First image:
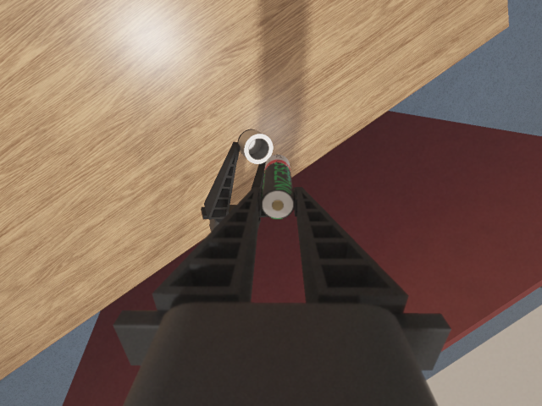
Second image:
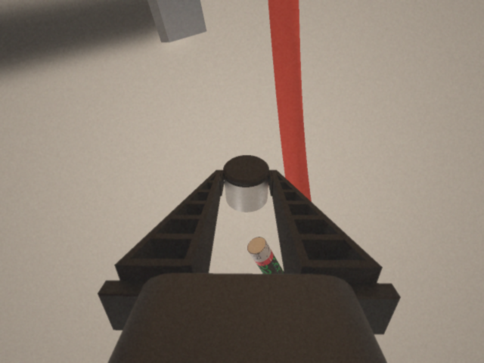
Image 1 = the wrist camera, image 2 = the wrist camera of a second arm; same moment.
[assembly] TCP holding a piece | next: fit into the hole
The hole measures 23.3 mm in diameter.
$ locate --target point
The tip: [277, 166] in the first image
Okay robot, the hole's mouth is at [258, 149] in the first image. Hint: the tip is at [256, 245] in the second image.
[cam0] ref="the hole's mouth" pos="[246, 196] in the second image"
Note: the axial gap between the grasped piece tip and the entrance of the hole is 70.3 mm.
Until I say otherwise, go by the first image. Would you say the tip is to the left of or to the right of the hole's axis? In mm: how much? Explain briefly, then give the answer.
Tip at [277, 166], hole at [258, 149]
Gap along the axis ≈ 70.3 mm
Pushed straight in, it lands at [251, 146]
Its miss has a component of 7.0 px to the left
Scale that way ≈ 0.87 px/mm
Offset = 7.0 / 0.87 = 8.0 mm
Answer: 8.0 mm left

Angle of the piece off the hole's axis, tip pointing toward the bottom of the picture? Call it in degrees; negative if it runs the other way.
-1

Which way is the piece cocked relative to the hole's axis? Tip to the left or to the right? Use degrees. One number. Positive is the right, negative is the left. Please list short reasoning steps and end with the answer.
Tip at [277, 166]
50 mm back along its center line: [277, 191]
If it were straight, that would be at [305, 187]
The difference has a component of 26.0 px to the left
At about 1.32 px/mm, that's 26.0 / 1.32 = 19.7 mm
Its back end leans asin(19.7 / 50) = 23° that way, so its tip points to the right
Answer: +23

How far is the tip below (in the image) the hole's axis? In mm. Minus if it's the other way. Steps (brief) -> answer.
Tip at [277, 166], hole at [258, 149]
Gap along the axis ≈ 70.3 mm
Pushed straight in, it lands at [251, 146]
Its miss has a component of 3.6 px toward the top of the picture
Scale that way ≈ 0.9 px/mm
Offset = 3.6 / 0.9 = 4.0 mm
Answer: -4.0
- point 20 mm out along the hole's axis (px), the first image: [265, 154]
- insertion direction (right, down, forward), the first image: [-0.37, -0.41, 0.83]
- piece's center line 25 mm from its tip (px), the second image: [265, 259]
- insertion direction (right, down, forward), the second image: [-0.04, -0.77, -0.63]
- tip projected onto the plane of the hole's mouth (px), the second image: [257, 194]

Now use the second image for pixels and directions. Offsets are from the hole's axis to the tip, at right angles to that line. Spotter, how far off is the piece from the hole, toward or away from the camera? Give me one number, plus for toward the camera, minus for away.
-2.7 mm

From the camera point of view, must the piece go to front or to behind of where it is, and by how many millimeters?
To front, 2.7 mm
